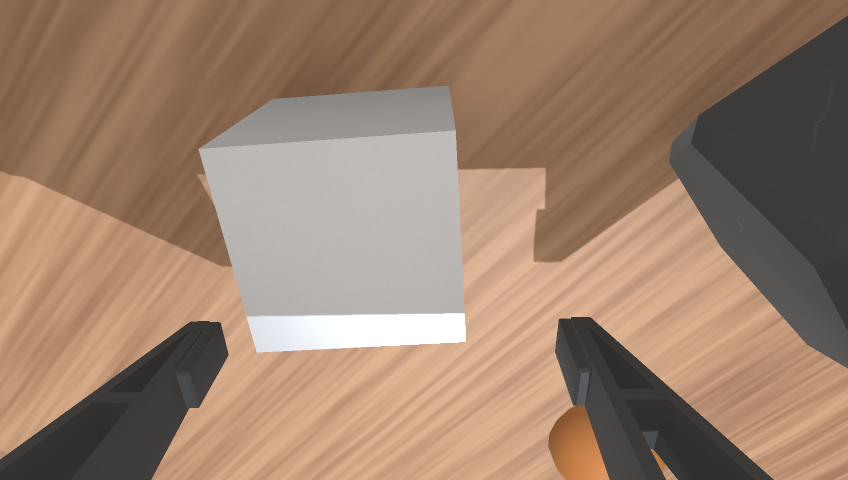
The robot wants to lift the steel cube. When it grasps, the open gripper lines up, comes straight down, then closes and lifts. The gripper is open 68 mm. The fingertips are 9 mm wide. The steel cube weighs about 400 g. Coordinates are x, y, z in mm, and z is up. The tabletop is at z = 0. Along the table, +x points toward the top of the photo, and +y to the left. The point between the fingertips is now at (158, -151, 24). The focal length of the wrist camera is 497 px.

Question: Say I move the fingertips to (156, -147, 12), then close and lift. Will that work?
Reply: No.

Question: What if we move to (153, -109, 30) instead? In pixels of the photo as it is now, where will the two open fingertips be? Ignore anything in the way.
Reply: (13, 373) and (350, 371)

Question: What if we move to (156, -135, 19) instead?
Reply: (165, 329) and (476, 326)
